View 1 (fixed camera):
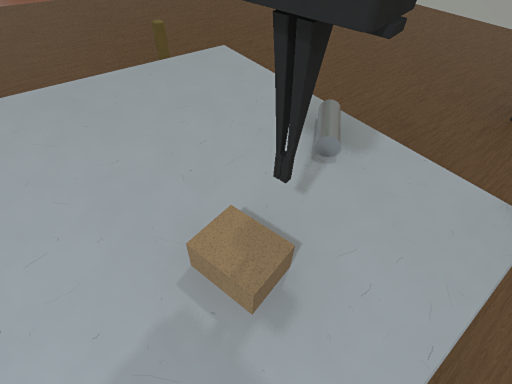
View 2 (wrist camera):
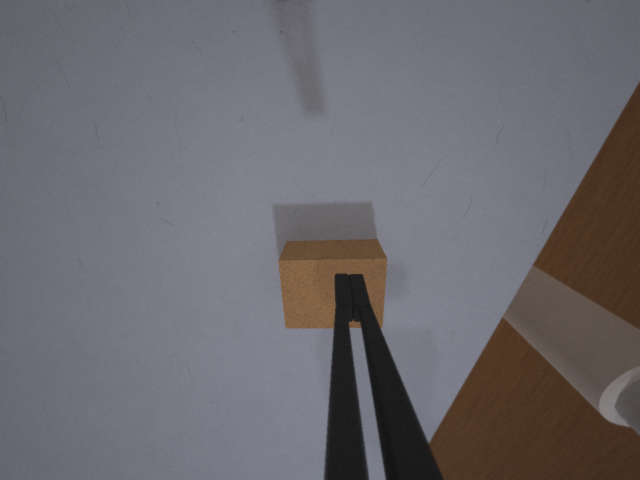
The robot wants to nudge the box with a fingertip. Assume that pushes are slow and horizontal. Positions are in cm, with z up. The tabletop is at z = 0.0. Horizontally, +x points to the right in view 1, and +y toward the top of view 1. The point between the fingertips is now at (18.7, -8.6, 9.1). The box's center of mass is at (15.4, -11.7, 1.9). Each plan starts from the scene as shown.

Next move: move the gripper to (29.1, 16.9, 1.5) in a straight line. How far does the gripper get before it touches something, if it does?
About 21.5 cm

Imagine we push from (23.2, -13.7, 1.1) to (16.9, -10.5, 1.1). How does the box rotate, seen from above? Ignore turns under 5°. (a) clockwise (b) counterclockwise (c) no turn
b

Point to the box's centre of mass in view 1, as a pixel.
(240, 255)

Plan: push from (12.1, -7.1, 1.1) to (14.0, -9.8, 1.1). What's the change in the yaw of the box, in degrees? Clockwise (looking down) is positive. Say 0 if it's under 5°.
0

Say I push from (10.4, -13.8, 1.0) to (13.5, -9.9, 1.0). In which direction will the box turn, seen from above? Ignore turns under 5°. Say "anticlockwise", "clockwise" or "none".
clockwise

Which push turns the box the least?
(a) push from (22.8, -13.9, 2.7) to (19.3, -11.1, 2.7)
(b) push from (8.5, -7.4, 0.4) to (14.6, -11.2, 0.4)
(b)

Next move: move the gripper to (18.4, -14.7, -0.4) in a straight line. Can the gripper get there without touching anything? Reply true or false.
false

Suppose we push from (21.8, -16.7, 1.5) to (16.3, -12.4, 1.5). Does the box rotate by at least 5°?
No.

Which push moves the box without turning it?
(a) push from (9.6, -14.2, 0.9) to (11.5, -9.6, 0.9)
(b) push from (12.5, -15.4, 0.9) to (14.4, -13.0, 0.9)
(b)

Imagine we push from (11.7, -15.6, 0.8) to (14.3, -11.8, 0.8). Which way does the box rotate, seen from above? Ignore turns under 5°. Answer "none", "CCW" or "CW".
CW

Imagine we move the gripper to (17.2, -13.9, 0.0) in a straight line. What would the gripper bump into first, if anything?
The box

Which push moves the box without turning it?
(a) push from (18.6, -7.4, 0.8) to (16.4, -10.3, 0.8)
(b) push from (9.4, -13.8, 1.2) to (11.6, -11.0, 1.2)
(a)

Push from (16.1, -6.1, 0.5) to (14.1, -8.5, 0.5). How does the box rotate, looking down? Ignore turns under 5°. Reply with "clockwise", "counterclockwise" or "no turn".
counterclockwise

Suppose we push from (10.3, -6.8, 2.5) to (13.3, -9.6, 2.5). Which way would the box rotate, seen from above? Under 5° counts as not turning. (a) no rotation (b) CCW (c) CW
a
